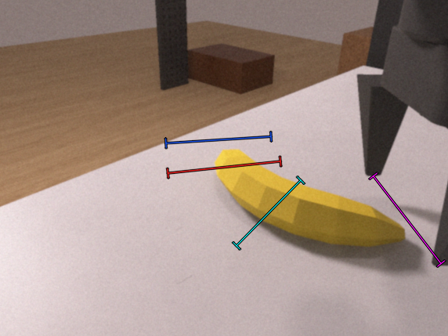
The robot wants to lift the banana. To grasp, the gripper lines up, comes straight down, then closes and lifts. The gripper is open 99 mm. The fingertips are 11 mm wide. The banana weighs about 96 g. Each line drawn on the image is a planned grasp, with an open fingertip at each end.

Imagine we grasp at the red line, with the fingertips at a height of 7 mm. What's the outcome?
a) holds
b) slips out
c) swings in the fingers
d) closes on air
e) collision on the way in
a
